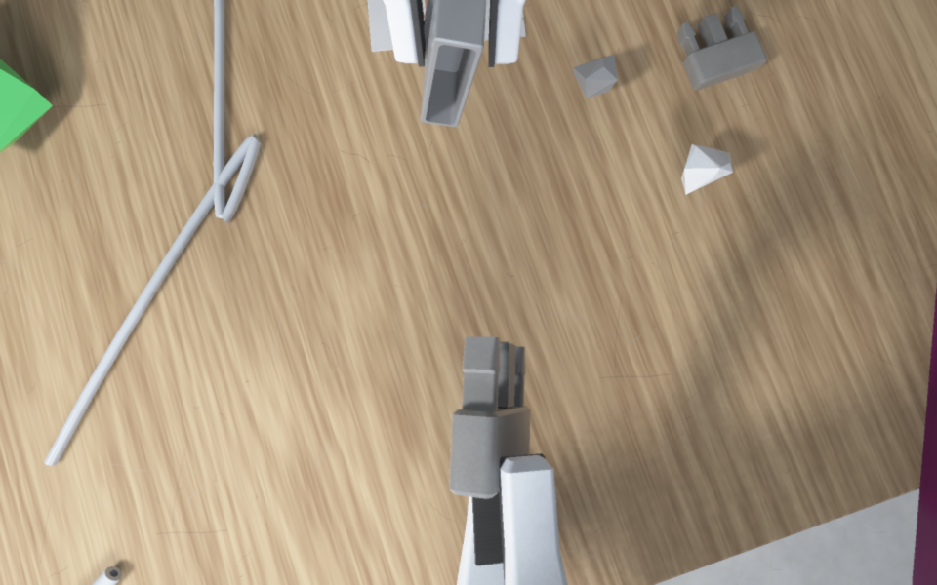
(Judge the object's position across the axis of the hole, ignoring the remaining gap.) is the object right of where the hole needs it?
yes

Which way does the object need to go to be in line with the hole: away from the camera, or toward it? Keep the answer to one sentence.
It needs to go toward the camera.

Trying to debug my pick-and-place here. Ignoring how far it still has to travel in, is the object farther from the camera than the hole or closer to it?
Farther

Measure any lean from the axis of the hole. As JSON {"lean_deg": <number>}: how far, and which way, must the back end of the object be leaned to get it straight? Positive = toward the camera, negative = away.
{"lean_deg": -2}

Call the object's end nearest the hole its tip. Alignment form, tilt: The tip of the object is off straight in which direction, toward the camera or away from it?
The tip is off straight by 2° away from the camera.

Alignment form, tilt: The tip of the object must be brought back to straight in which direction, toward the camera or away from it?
The tip must be brought back 2° toward the camera.
